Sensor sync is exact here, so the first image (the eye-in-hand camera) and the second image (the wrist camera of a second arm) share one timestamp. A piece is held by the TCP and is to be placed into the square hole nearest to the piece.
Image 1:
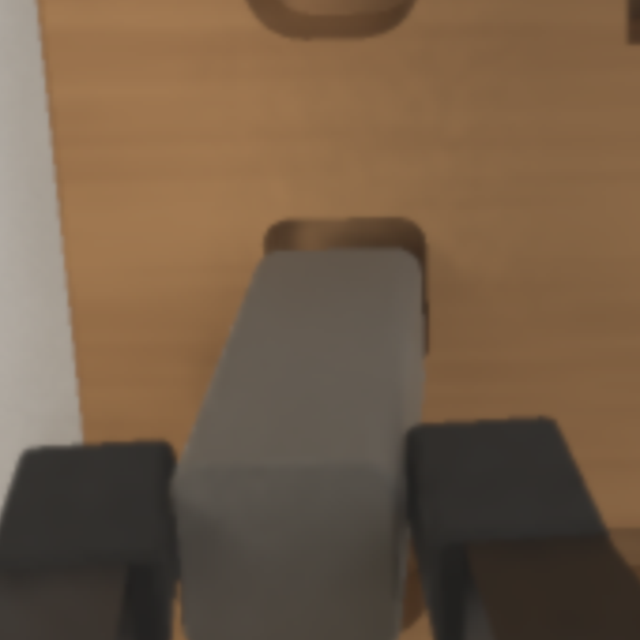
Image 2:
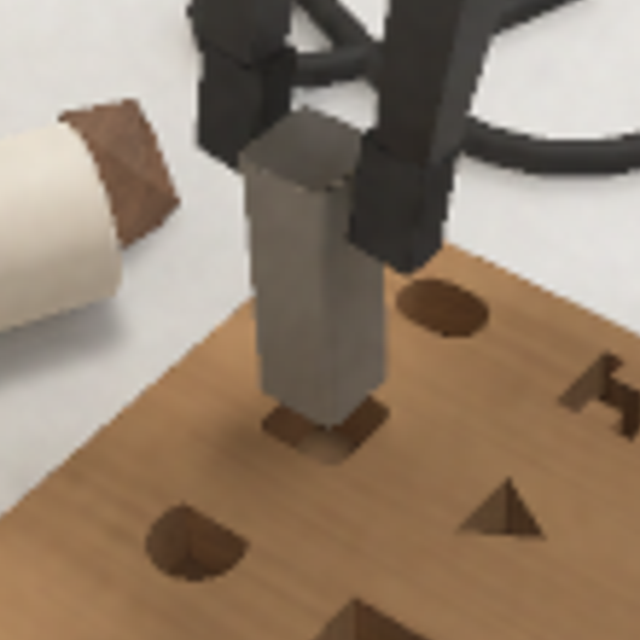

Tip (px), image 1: x=340, y=326
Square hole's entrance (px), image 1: x=346, y=295
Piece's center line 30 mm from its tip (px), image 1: x=300, y=501
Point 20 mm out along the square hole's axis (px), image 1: x=323, y=392
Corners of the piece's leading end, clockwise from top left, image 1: x=253, y=250, x=420, y=246, x=425, y=401, x=263, y=403
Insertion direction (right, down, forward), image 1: [0.08, -0.34, 0.94]
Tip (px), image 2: x=323, y=381
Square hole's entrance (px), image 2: x=325, y=418
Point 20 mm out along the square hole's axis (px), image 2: x=319, y=304
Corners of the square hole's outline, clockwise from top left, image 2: x=254, y=426, x=317, y=368, x=396, y=410, x=334, y=471
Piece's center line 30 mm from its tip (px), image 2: x=313, y=199
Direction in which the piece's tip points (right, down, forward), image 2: [0.04, 0.70, 0.71]
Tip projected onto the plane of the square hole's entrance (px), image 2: x=325, y=419
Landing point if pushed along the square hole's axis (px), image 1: x=347, y=296
